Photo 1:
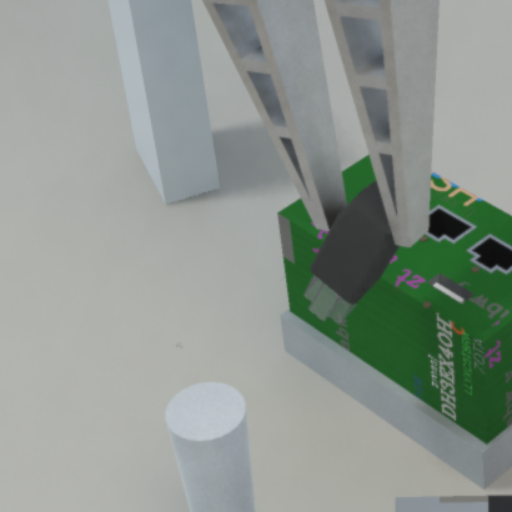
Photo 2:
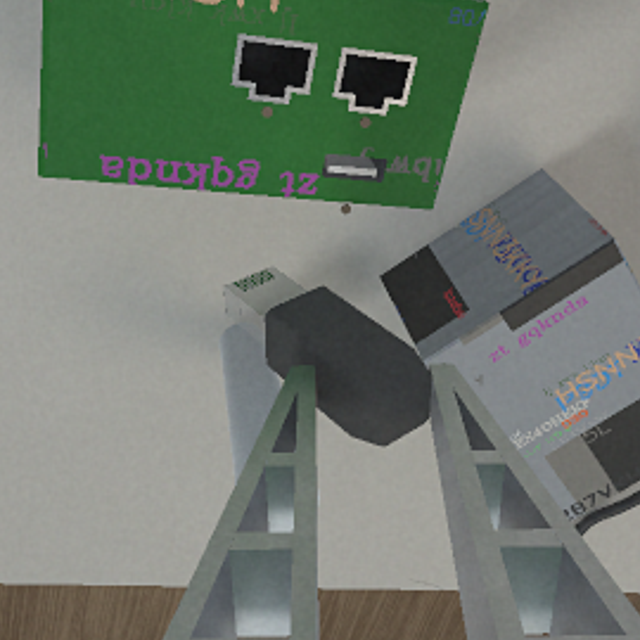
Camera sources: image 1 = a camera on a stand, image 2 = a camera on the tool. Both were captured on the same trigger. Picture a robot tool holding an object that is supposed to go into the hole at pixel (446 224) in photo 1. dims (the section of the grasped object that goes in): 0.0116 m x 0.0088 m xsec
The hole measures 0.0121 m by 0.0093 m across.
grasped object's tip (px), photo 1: [328, 302]
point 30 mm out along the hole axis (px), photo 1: [441, 133]
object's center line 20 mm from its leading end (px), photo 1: [351, 262]
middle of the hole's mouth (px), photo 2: [274, 64]
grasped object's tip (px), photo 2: [248, 289]
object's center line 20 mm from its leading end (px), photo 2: [311, 337]
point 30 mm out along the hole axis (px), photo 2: [307, 126]
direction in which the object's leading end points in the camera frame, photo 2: [-0.61, -0.44, 0.66]
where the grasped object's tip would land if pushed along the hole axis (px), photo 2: [246, 282]
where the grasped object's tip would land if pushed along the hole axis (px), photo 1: [329, 310]
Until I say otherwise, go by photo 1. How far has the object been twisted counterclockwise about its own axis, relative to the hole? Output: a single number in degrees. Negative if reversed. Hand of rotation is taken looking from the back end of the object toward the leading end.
11
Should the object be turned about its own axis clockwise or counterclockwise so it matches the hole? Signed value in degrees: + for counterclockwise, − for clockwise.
-11
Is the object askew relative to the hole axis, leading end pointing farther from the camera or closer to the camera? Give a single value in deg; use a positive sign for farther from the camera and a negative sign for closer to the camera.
19
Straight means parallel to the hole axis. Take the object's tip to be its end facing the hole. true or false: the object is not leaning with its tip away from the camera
false
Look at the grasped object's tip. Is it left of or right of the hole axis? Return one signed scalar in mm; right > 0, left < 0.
-31.8
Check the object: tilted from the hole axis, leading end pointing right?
no
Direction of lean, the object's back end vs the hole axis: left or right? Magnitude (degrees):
20° right
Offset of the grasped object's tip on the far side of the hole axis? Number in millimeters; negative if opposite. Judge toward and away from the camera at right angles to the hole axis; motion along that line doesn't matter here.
-30.6
